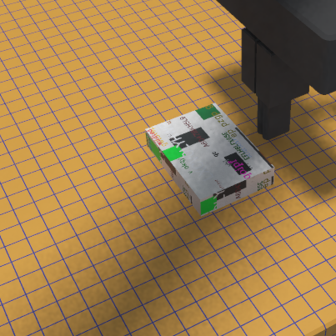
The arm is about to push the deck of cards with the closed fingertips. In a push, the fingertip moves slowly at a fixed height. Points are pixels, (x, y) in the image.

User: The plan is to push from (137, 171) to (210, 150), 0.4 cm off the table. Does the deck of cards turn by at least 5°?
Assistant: Yes.
